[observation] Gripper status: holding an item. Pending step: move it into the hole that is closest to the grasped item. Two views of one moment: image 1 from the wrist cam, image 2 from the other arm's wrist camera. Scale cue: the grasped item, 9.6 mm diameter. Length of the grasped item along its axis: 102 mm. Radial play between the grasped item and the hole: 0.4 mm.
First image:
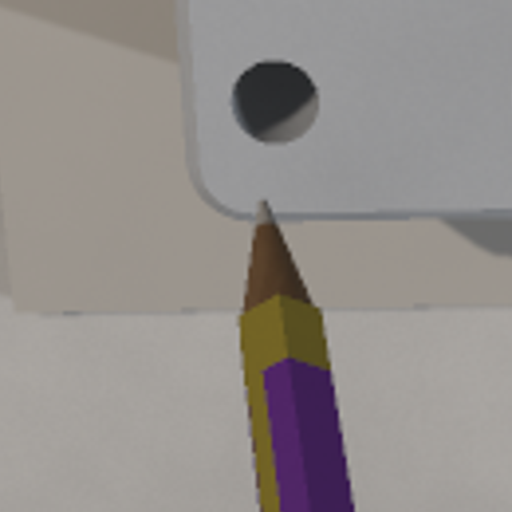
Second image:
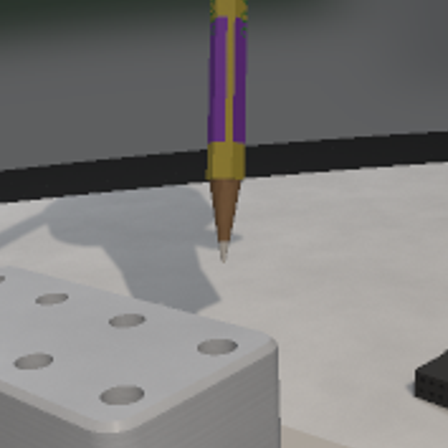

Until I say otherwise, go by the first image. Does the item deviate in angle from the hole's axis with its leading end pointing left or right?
left
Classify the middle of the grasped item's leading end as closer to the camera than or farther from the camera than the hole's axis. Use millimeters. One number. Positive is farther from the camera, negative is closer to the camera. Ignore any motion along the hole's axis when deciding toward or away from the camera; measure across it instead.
+4.1
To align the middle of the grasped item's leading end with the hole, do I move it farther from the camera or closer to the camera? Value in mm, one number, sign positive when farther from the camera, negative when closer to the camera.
-4.1
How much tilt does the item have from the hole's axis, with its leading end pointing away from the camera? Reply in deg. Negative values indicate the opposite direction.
-15.0
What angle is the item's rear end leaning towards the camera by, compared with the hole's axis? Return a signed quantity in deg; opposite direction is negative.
-15.0
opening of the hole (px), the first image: (275, 102)
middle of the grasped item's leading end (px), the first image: (262, 202)
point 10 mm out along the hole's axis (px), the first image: (269, 130)
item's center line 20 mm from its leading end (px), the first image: (280, 324)
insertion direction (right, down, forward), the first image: [0.03, -0.40, 0.91]
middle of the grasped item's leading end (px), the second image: (223, 262)
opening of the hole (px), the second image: (217, 346)
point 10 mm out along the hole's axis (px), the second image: (214, 310)
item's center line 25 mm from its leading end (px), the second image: (225, 163)
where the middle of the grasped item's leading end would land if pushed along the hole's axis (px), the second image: (228, 341)
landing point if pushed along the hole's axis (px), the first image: (275, 136)
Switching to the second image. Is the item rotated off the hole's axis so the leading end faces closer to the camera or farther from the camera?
closer
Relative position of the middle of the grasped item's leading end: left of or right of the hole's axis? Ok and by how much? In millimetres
2.9 mm right
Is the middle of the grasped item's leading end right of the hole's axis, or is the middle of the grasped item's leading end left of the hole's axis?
right
